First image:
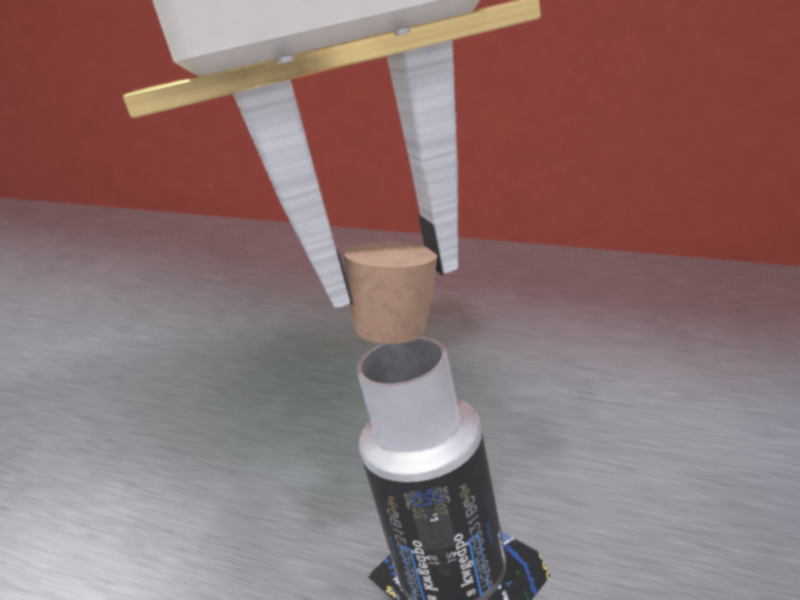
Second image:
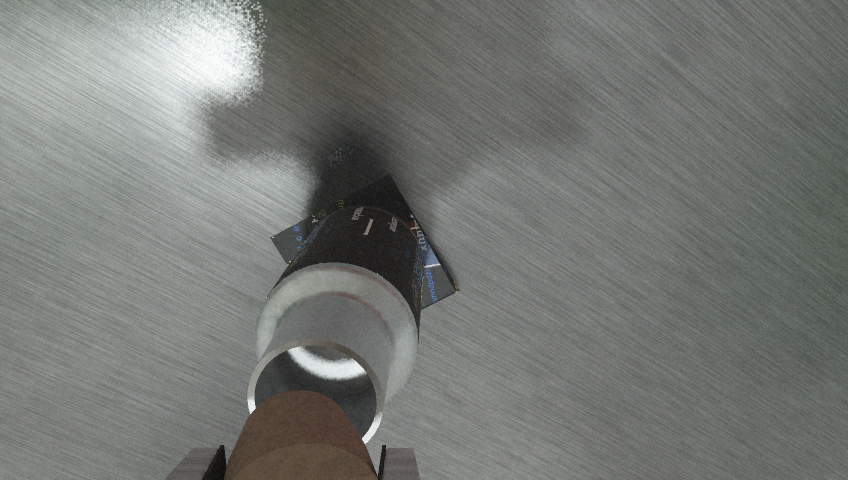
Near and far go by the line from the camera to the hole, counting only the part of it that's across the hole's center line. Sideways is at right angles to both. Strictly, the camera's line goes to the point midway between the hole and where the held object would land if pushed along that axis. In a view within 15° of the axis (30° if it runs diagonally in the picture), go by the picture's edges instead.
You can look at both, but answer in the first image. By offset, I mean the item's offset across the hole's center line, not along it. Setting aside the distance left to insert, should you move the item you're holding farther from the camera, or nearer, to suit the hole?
Farther
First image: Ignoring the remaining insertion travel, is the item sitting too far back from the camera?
No.
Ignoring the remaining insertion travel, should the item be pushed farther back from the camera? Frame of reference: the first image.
Yes.
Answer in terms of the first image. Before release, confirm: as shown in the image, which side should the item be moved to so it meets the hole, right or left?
Right
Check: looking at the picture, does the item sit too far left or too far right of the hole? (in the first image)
Too far left
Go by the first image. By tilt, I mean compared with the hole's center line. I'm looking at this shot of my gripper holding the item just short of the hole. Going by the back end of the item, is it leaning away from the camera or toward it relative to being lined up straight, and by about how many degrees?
Away from the camera, 4°
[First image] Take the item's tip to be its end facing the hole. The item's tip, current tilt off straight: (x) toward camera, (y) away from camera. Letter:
x
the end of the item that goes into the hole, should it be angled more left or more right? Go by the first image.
right
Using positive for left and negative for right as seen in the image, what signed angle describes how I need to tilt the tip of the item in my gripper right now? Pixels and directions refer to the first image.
-14°
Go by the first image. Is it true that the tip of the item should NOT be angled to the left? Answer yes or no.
yes
